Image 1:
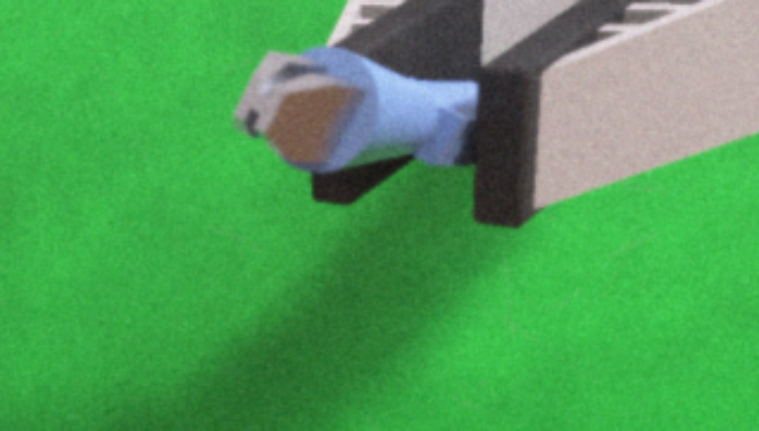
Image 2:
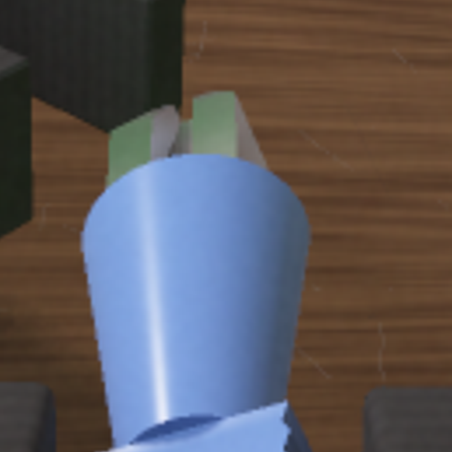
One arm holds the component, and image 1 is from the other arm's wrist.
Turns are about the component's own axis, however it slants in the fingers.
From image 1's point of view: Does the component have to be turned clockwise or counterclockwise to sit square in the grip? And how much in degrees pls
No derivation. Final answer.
Counterclockwise, 21.1°
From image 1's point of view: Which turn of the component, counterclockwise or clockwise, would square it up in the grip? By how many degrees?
Counterclockwise, 21.1°
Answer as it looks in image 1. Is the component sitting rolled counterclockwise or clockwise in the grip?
Clockwise
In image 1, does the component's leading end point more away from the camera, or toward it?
Toward
